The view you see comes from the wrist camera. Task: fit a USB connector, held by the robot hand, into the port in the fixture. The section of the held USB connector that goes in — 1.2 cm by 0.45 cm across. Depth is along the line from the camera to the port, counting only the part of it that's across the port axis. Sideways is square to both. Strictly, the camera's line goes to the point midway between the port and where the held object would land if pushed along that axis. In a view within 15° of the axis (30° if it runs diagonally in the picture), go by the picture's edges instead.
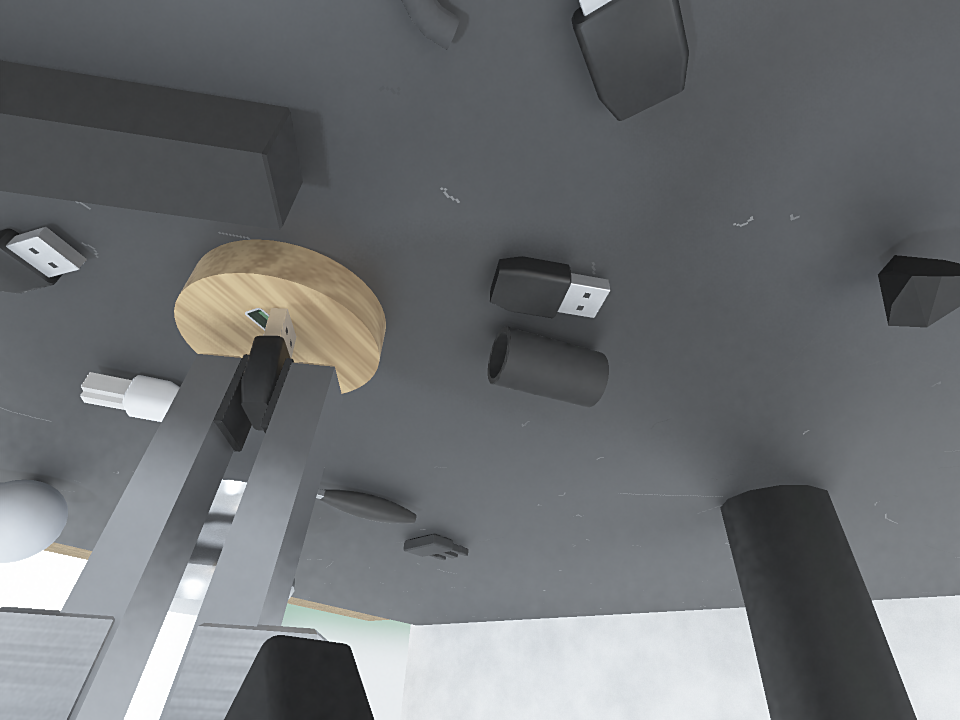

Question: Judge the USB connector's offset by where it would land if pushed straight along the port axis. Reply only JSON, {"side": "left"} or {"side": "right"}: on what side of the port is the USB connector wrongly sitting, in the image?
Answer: {"side": "right"}

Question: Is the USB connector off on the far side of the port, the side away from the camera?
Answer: No

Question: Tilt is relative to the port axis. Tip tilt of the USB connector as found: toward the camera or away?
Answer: As found, the tip is tilted 6° away from the camera.

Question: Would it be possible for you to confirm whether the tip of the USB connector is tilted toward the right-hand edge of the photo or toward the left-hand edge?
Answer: It is tilted toward the left-hand edge.

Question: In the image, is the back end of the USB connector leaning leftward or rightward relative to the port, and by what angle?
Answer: Rightward, 4°

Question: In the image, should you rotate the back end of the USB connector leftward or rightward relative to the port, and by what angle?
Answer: Leftward, 4°

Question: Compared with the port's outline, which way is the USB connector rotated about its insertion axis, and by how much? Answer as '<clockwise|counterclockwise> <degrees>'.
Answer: clockwise 29

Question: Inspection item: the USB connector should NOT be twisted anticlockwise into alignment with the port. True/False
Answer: False

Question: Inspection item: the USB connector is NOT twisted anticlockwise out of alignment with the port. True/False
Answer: True
